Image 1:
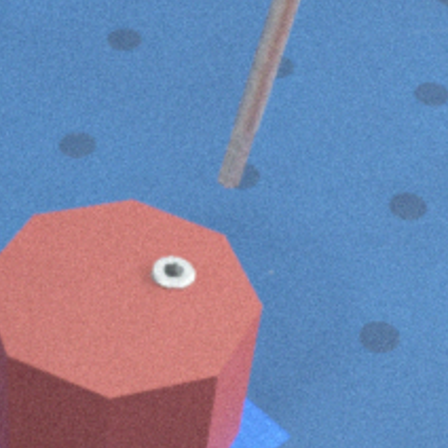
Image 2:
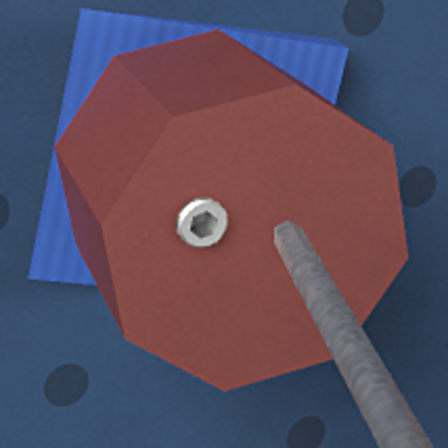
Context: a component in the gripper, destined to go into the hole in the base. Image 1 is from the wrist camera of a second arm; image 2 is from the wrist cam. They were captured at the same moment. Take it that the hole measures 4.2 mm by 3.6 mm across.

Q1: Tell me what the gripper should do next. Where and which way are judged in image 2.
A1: Tilt the component's rear end 11 deg right and 3 deg toward the bottom of the picture, pivoting on its leading end. Twist it 10 deg clockwise, as seen from its rear end. Move the component 1.7 mm left and 9.2 mm toward the bottom of the picture. Then slide it straight in.
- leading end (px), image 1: (227, 182)
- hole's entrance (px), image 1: (173, 270)
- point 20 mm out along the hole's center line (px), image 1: (183, 177)
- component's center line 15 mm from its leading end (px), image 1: (255, 96)
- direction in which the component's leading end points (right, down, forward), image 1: [-0.29, 0.72, 0.63]
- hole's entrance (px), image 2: (203, 225)
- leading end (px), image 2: (287, 234)
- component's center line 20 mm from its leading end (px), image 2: (325, 302)
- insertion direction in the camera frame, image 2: [-0.19, -0.23, 0.95]
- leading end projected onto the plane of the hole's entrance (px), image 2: (217, 161)
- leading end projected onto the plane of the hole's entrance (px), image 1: (210, 301)
